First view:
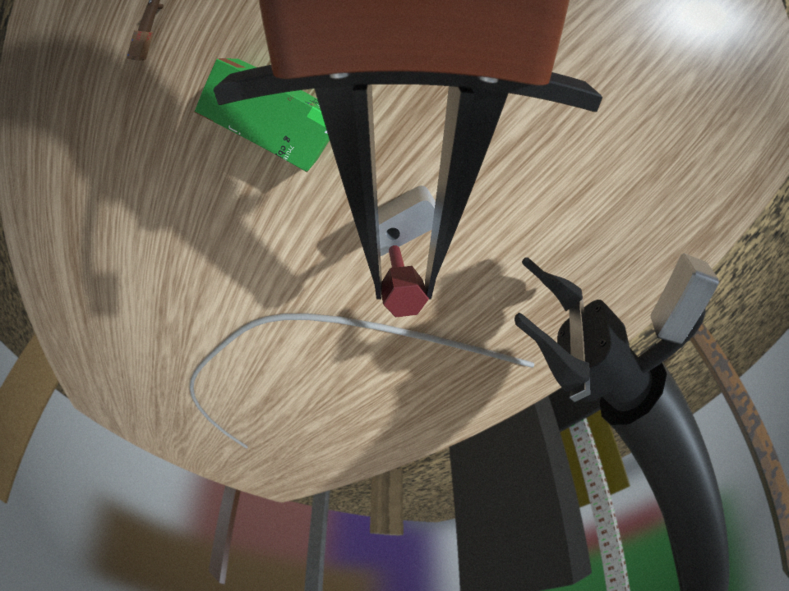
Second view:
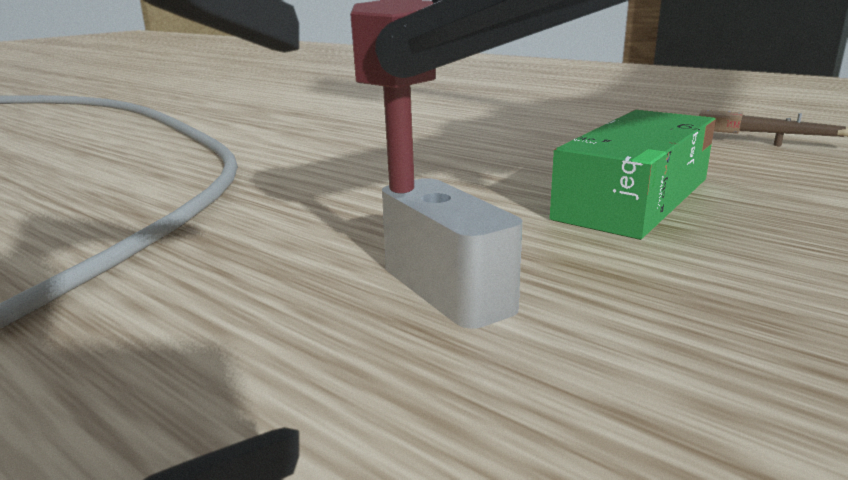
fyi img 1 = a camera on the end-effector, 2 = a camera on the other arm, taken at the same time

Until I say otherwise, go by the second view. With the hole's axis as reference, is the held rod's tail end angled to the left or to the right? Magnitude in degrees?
1° left
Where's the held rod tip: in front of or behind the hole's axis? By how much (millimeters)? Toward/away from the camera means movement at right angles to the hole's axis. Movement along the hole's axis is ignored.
0.4 mm in front
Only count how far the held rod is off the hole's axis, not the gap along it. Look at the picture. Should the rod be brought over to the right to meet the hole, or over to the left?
right
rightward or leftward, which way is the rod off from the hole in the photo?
leftward
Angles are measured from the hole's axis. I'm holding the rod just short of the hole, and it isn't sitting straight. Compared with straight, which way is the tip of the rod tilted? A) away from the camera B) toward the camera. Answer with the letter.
A
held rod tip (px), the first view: (394, 249)
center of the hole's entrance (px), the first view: (393, 233)
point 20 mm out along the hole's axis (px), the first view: (392, 251)
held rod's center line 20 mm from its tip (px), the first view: (398, 268)
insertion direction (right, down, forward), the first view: [0.00, -0.64, 0.76]
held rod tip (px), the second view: (401, 188)
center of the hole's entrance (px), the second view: (436, 197)
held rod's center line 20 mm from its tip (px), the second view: (398, 119)
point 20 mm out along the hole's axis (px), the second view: (435, 127)
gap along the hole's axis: 3.2 mm
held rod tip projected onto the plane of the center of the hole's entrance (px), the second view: (402, 199)
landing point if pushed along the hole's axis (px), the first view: (394, 247)
